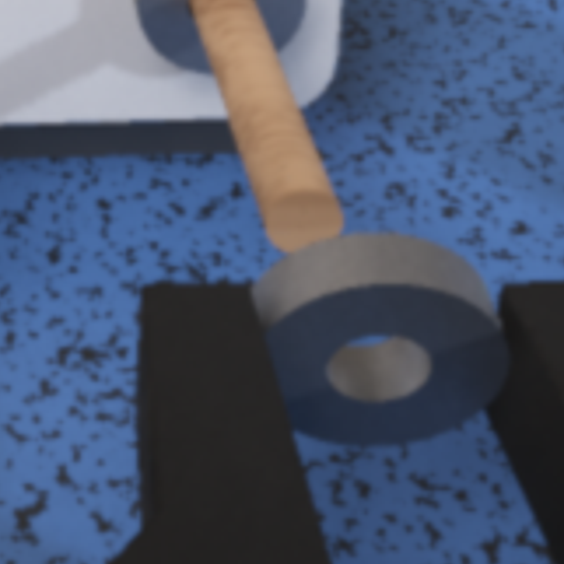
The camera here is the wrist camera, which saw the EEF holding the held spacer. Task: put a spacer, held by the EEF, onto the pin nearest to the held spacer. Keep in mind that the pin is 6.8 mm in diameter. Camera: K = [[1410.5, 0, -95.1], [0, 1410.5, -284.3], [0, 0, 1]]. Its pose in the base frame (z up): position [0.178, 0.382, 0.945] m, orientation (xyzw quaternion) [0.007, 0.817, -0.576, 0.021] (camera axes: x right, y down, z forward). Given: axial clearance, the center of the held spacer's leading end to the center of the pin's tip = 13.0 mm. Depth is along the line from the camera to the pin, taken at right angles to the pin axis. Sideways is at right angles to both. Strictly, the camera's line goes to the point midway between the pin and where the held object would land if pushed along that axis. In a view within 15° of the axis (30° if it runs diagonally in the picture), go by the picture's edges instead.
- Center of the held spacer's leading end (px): (364, 313)
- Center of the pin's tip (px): (304, 223)
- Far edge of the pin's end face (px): (315, 252)
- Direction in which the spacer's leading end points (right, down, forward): [0.06, -0.48, 0.87]
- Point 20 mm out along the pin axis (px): (371, 403)
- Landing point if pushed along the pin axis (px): (320, 204)

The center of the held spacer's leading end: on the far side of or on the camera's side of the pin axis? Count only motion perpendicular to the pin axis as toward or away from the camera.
Camera's side

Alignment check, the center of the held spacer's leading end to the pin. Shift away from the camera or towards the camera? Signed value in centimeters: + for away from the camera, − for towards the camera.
0.14

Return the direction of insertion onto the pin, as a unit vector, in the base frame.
[0.00, -1.00, 0.00]

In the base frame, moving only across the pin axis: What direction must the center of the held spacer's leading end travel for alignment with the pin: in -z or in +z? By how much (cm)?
-z, 0.20 cm

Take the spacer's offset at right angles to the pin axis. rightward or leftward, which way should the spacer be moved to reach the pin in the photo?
leftward

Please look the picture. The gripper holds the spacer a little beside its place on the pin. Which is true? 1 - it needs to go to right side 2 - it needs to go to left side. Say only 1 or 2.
2

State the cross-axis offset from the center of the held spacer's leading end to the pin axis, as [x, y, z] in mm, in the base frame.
[1.3, 0.0, -2.0]

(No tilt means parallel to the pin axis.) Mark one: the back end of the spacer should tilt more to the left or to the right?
right

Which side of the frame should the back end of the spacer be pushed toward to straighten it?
Right

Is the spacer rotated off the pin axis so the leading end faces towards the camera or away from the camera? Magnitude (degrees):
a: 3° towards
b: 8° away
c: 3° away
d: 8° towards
d
